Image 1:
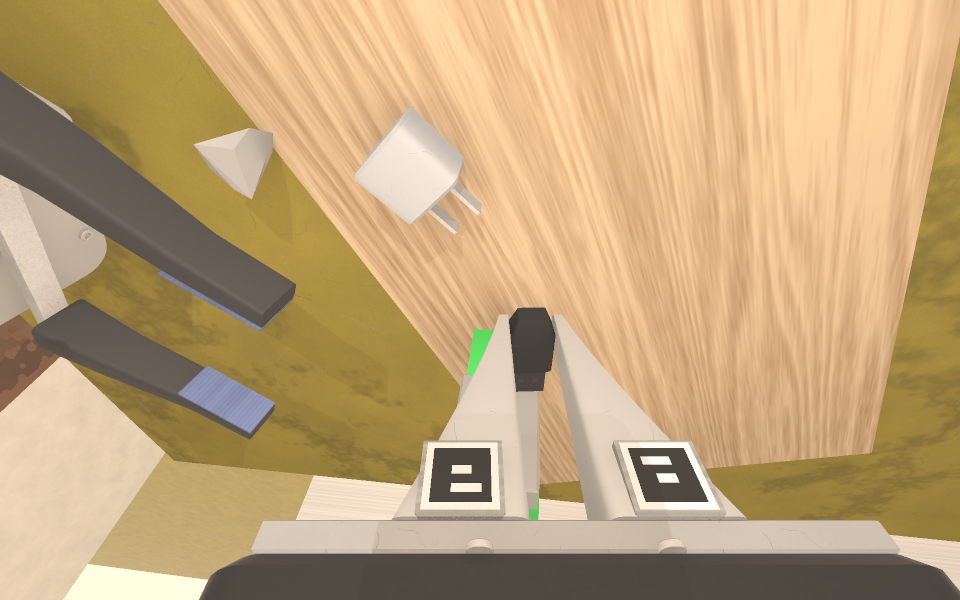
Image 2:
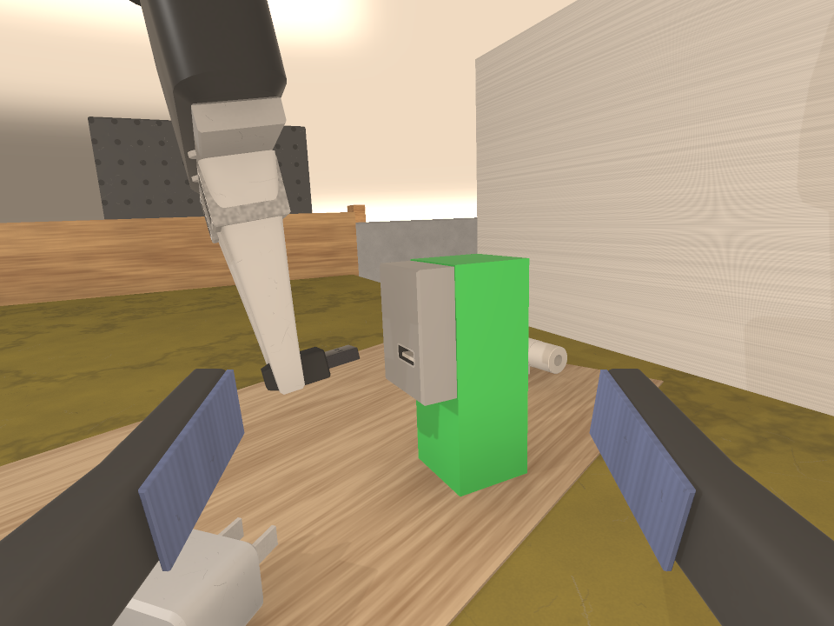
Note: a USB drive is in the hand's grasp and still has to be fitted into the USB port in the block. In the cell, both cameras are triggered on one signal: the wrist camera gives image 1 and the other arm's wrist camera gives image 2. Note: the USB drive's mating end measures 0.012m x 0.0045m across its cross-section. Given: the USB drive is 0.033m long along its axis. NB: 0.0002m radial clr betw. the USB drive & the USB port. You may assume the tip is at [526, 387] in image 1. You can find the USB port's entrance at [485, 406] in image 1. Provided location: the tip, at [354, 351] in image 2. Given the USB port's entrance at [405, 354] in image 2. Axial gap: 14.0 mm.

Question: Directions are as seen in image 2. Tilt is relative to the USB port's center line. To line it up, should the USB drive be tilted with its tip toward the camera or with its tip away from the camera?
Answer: Tilt it 5° with its tip away from the camera.
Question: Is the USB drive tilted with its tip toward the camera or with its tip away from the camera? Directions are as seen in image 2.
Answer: It's tilted 5° with its tip toward the camera.
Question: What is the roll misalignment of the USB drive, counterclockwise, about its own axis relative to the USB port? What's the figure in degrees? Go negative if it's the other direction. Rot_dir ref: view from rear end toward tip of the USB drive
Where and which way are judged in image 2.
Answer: 9
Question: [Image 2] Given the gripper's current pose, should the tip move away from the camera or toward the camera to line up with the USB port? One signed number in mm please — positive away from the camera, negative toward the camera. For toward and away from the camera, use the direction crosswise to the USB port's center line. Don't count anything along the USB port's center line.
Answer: -14.8
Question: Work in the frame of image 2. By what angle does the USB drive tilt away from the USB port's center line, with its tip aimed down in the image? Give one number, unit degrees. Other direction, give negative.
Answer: -7
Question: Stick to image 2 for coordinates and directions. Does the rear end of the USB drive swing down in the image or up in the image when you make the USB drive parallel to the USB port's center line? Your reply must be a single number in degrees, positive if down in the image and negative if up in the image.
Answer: -7
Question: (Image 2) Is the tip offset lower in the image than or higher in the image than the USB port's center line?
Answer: higher
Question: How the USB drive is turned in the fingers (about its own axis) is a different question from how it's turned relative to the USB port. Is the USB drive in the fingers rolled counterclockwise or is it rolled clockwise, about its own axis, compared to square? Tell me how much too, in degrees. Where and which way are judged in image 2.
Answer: 2 degrees counterclockwise
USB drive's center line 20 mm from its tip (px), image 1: [529, 345]
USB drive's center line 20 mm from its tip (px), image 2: [302, 367]
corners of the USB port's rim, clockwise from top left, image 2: [398, 344], [413, 352], [413, 366], [398, 357]
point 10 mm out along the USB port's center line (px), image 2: [380, 359]
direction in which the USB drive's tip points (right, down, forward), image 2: [0.89, -0.26, 0.38]
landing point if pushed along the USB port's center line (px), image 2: [388, 345]
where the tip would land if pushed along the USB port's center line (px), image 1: [525, 408]
